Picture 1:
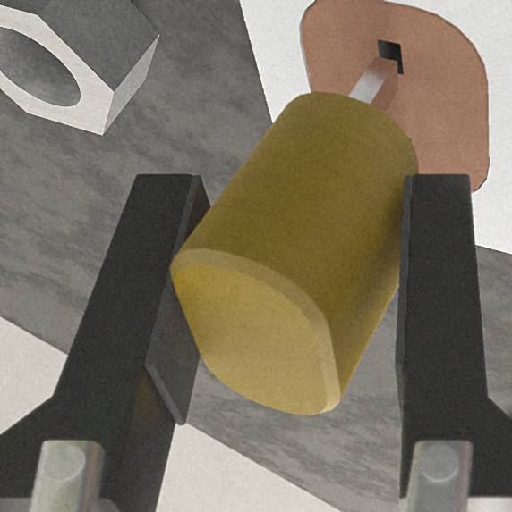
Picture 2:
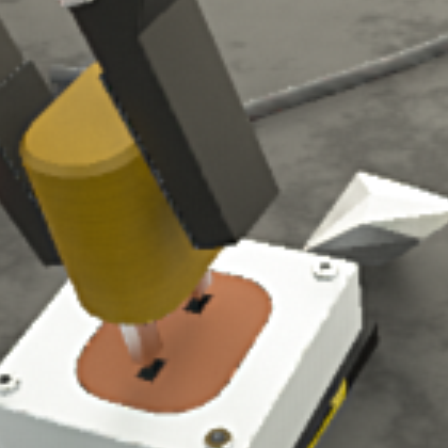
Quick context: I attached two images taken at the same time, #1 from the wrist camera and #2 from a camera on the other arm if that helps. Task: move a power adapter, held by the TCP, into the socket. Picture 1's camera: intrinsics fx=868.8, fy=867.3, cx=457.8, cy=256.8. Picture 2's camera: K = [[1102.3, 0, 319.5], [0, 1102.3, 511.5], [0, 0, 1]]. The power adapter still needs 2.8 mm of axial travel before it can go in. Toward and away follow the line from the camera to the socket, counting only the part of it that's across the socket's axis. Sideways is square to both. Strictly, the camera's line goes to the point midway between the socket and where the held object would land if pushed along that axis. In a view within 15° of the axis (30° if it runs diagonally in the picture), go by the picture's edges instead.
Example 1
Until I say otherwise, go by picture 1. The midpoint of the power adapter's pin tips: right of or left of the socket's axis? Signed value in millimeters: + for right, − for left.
0.6

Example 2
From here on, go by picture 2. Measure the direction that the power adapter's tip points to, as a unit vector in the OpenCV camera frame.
[0.12, 0.60, 0.79]

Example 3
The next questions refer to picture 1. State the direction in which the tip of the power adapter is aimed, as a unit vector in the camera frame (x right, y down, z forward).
[0.33, -0.72, 0.61]

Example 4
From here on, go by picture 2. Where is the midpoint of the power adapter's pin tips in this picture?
(174, 322)

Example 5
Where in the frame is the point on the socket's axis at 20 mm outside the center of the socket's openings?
(156, 263)

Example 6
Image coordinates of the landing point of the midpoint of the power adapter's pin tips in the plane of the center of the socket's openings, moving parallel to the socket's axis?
(177, 331)

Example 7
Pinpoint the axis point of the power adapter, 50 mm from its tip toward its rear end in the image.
(113, 120)

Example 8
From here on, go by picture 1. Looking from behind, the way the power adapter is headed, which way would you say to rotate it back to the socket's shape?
Counterclockwise.

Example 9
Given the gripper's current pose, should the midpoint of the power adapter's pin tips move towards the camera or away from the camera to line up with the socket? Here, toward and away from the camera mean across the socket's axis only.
towards

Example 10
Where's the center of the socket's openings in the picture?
(396, 105)

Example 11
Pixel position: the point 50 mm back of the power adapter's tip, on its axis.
(264, 329)

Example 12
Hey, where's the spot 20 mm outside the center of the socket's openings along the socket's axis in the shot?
(350, 178)

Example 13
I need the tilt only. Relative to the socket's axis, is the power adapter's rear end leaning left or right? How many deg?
right, 1°

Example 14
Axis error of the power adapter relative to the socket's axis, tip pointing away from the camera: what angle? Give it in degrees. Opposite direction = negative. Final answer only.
2

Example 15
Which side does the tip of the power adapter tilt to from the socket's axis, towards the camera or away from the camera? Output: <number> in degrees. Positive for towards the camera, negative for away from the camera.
-2

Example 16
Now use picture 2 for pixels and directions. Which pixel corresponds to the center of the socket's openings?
(175, 335)

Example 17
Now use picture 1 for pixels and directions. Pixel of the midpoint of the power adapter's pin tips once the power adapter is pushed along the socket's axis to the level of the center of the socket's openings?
(397, 110)

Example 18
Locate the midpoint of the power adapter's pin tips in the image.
(391, 119)

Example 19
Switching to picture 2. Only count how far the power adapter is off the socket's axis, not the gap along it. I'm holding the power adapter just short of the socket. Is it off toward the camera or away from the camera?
It's off away from the camera.

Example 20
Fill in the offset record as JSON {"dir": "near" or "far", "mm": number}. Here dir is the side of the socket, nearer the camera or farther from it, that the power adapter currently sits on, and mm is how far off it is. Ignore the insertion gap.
{"dir": "far", "mm": 0.9}

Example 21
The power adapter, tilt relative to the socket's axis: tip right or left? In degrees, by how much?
right, 2°

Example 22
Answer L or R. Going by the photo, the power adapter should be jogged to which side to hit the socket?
L

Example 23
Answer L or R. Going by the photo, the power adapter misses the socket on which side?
R
